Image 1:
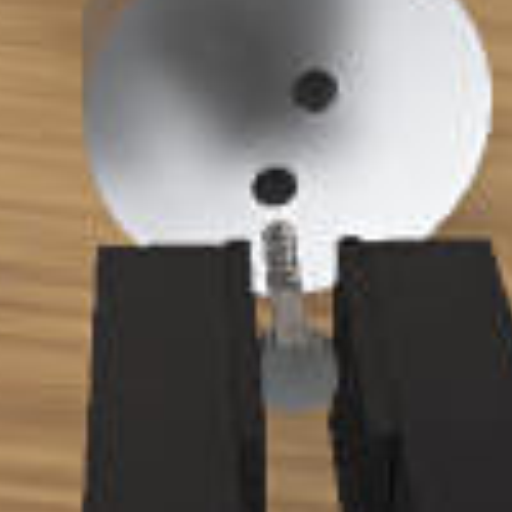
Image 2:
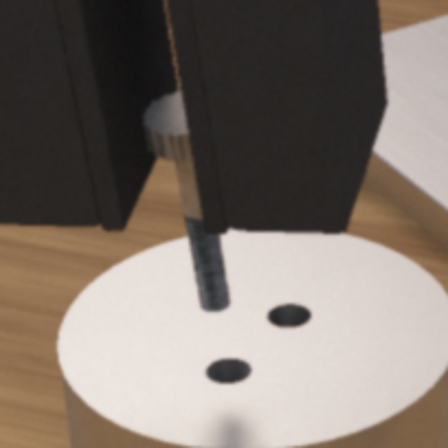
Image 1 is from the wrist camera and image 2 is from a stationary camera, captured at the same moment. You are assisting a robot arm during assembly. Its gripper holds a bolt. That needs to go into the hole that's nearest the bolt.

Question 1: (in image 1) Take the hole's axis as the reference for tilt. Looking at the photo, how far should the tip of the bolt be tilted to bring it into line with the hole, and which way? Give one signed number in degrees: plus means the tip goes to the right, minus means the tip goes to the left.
-3.9°
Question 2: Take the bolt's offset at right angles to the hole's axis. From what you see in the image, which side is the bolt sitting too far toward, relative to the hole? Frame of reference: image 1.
The left
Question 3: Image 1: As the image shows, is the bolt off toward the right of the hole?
No
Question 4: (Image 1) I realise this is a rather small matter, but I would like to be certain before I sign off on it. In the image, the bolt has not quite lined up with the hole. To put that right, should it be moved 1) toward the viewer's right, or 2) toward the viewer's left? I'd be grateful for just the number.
1
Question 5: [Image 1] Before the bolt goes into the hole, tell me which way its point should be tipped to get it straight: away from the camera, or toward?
Away
